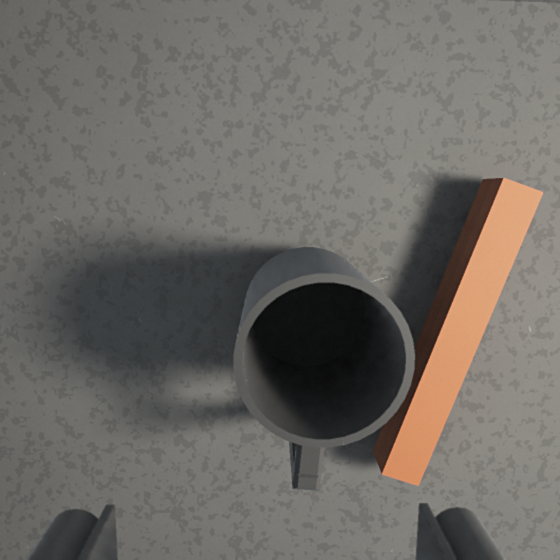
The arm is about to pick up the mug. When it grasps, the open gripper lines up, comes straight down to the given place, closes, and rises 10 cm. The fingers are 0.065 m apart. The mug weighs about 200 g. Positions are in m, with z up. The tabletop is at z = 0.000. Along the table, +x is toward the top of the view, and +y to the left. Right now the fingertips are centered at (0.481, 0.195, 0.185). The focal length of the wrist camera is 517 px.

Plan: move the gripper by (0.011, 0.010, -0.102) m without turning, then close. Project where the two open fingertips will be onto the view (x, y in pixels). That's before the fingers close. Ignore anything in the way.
(165, 349) and (324, 349)

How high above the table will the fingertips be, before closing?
0.083 m

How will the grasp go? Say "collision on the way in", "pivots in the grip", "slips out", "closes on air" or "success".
success

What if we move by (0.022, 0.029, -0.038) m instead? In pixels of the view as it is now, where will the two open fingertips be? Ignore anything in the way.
(47, 381) and (279, 381)

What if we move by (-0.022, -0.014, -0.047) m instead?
(209, 504) and (414, 503)

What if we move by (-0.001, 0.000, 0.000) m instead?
(117, 547) and (415, 545)

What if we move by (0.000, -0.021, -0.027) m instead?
(224, 474) and (465, 473)
